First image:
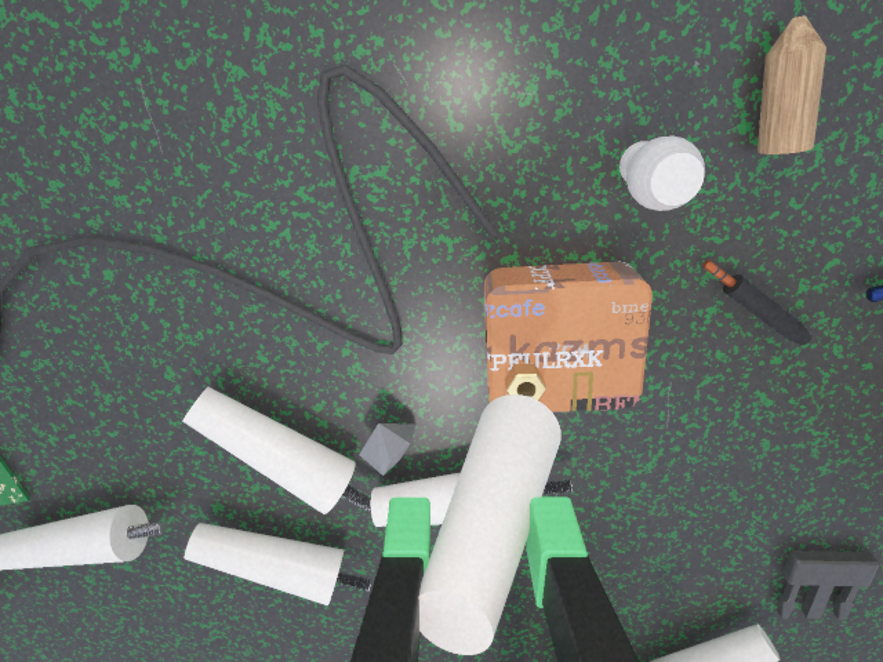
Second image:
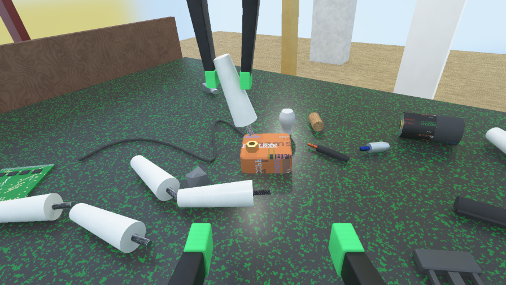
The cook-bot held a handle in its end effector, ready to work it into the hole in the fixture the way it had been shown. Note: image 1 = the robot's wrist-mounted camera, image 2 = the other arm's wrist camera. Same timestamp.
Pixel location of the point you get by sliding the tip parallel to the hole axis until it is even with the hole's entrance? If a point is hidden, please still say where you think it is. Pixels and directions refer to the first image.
(525, 386)

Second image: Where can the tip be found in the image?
(251, 134)

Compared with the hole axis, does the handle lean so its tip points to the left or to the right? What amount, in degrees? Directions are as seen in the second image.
right, 15.9°

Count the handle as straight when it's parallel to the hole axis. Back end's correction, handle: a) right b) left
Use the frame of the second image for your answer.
a

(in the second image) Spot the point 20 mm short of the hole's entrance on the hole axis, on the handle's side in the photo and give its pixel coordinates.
(250, 127)

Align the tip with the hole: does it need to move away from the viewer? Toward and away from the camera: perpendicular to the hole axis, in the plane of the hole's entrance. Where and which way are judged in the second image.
no

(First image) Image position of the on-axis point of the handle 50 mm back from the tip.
(494, 500)

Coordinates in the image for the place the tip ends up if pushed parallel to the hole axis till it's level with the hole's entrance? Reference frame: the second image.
(251, 142)

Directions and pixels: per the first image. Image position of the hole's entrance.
(526, 390)

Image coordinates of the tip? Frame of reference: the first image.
(529, 403)

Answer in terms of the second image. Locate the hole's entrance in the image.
(251, 143)

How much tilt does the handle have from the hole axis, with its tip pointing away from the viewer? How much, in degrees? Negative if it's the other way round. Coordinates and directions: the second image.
-4.5

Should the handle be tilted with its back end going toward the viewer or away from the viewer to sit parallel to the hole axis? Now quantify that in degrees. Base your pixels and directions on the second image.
toward, 4.5°

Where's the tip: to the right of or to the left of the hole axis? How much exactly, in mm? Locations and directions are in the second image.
left, 0.1 mm
